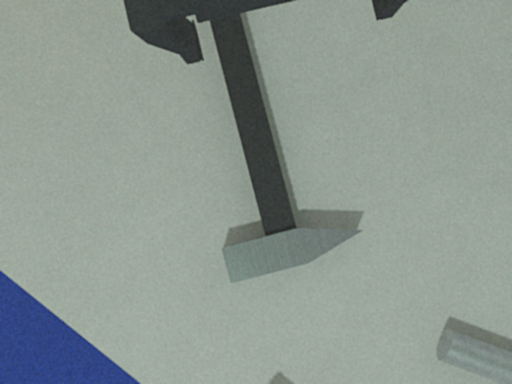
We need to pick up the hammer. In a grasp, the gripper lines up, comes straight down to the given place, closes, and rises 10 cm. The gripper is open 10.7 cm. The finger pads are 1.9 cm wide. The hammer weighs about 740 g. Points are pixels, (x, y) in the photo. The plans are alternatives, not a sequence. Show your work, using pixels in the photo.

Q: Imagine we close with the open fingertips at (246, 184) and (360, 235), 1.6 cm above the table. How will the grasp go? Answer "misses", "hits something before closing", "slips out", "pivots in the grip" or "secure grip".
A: Way in: a finger hits the hammer at (250, 174).
Answer: hits something before closing

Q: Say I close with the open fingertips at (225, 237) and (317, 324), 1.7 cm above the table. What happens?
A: Way in: clear.
The fingers overlap it by 1.3 cm from their tips.
Width at the pads: 3.7 cm
Once gripped, the pads press on it about 10° from head-on.
Weight: about 740 g
Center of mass: (277, 235), 3.2 cm horizontally from the middle of where it's gripped
That's more twist than the pads can resist.
Answer: It swings in the fingers, since they grip too far from its center of mass.
